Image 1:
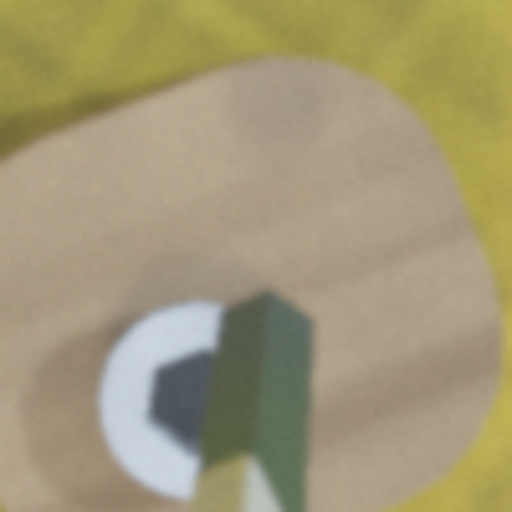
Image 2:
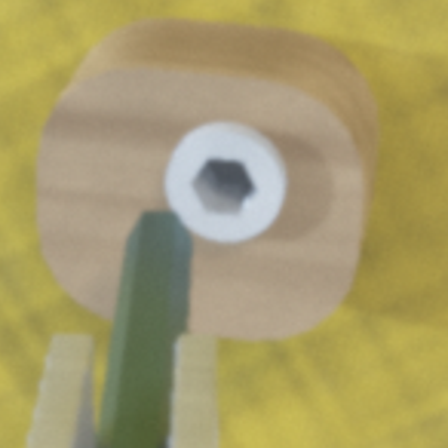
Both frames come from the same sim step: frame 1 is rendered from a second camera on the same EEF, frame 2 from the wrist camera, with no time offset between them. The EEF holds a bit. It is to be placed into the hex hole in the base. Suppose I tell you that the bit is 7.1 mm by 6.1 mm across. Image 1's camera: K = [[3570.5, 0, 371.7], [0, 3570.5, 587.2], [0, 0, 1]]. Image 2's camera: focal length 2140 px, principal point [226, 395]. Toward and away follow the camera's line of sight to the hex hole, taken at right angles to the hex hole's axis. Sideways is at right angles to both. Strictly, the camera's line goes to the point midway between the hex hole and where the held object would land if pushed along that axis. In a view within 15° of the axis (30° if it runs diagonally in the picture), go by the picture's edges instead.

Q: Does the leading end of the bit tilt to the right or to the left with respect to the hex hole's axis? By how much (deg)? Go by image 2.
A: left, 5 degrees
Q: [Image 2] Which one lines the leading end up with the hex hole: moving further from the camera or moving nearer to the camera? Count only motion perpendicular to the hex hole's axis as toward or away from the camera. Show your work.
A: Leading end at [159, 237], hex hole at [224, 187]
Gap along the axis ≈ 8.1 mm
Pushed straight in, it lands at [173, 207]
Its miss has a component of 39.0 px further from the camera
Scale that way ≈ 8.39 px/mm
Offset = 39.0 / 8.39 = 4.6 mm
Final answer: nearer
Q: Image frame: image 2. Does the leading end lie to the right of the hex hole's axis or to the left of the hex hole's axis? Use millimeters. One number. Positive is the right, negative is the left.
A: -4.1
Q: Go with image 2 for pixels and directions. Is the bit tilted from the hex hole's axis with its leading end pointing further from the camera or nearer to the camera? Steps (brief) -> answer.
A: If it were straight, the bit would be seen about 27° from end-on
It's seen about 16° from end-on
Its tail end leans 27 - 16 = 11° nearer to the camera, so its leading end points further from the camera
Final answer: further
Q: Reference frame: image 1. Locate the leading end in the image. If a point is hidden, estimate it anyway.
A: [265, 340]
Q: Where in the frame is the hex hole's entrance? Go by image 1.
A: [198, 402]
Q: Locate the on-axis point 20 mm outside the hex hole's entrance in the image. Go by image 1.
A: [212, 437]
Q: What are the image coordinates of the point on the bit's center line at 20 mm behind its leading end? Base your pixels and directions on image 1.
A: [255, 437]
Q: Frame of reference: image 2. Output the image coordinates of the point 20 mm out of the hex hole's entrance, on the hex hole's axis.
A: [191, 265]
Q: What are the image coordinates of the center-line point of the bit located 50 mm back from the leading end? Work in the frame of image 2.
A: [142, 405]
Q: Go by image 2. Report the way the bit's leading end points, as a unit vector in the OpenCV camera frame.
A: [0.00, -0.35, 0.94]
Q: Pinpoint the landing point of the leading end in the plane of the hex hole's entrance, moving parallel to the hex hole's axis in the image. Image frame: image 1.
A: [257, 329]
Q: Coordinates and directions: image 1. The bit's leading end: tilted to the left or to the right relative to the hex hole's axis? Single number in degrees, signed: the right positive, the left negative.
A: +5
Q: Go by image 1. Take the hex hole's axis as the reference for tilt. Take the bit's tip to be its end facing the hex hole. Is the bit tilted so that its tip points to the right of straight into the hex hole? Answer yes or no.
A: yes
